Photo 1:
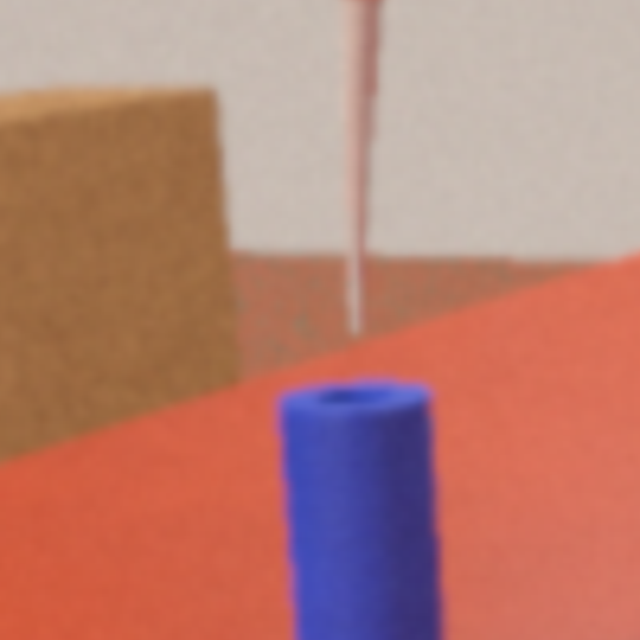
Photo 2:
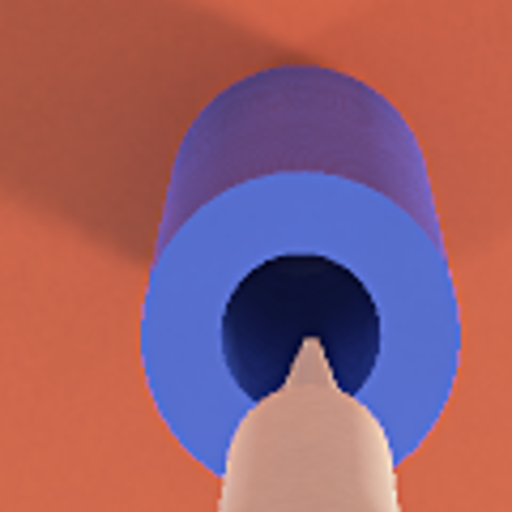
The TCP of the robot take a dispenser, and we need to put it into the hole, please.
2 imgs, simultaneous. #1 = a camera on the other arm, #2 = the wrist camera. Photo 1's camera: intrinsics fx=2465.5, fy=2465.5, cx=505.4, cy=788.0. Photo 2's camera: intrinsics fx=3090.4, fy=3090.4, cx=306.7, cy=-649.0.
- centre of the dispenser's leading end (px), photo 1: (355, 330)
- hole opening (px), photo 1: (354, 396)
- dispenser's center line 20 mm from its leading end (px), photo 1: (358, 169)
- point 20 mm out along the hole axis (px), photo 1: (344, 237)
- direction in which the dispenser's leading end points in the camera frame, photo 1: [-0.04, 0.92, 0.38]
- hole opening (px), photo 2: (300, 334)
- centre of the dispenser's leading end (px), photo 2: (311, 347)
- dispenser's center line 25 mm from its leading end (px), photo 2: (310, 414)
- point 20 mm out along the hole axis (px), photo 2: (301, 419)
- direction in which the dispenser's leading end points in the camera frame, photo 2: [0.00, 0.18, 0.98]
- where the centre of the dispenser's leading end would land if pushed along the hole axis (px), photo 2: (310, 314)
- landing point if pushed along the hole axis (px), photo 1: (359, 397)
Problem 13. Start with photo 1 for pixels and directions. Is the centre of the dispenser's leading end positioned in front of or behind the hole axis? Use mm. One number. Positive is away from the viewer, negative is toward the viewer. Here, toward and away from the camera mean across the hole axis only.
-1.2
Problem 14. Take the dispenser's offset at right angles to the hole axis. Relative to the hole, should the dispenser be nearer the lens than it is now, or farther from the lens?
Farther
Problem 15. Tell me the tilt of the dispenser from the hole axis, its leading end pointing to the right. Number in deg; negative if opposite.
-5
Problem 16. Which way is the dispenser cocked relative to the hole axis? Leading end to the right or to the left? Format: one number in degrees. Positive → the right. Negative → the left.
-5
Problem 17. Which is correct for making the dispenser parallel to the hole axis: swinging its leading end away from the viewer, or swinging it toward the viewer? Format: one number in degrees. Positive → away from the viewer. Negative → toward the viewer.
-3
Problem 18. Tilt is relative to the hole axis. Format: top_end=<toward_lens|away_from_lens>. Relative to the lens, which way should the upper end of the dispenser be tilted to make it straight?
top_end=away_from_lens
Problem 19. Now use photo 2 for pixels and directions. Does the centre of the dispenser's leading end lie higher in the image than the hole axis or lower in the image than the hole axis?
higher
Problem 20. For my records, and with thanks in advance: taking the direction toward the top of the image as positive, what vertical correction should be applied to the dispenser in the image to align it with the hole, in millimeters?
-1.2 mm
